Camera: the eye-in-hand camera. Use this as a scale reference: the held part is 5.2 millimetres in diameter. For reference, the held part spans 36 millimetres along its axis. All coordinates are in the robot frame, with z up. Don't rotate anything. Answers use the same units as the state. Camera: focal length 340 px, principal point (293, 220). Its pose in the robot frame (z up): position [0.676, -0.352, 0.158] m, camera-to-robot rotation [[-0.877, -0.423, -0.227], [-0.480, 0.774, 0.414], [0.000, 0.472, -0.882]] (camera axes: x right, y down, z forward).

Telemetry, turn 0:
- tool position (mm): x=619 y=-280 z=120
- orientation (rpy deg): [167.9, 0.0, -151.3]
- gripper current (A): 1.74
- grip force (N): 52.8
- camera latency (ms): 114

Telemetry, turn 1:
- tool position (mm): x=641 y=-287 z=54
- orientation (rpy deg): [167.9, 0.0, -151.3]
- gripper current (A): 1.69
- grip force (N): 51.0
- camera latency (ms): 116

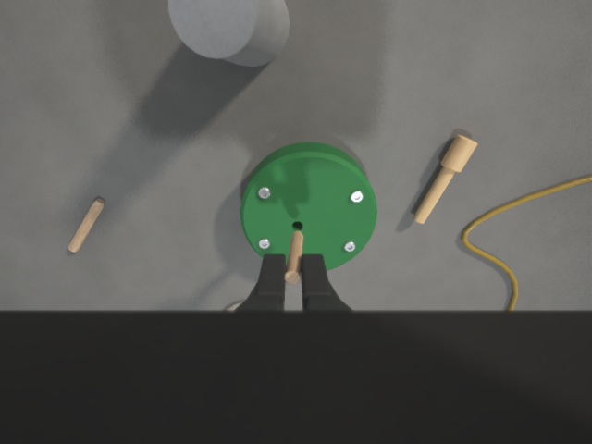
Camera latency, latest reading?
116 ms

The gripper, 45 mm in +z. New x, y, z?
x=641 y=-287 z=99

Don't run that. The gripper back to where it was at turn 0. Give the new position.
x=619 y=-280 z=120
